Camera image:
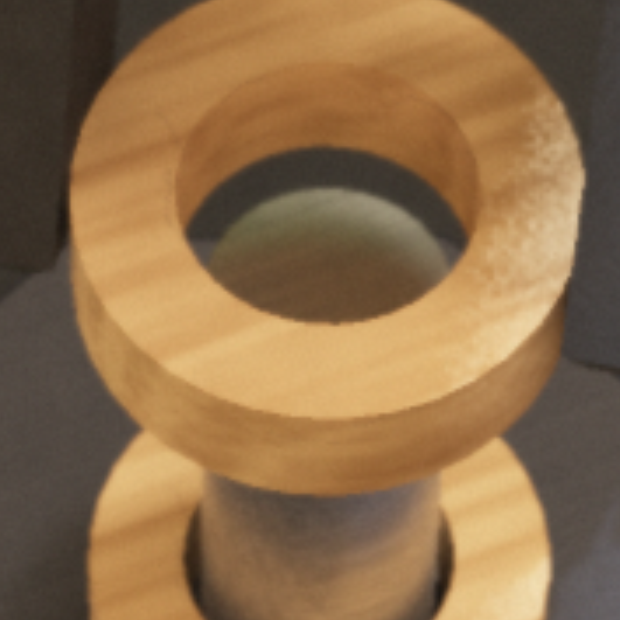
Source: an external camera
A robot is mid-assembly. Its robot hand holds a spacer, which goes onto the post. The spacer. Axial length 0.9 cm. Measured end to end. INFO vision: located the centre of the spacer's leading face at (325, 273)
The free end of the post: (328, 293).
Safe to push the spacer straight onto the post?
Not yet. Tilt the spacer's top 3 degrees away from the camera, pivoting on its bottom. Move the spacer 3.5 mm away from the camera. Then guide it straight on.
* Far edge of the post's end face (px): (331, 189)
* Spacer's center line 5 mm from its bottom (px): (326, 227)
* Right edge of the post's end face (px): (453, 297)
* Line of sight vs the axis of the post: 33 degrees
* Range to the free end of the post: 32.4 cm
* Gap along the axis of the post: 7.6 mm
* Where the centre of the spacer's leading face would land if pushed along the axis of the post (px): (322, 346)
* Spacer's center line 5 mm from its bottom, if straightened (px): (327, 223)
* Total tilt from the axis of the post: 3 degrees
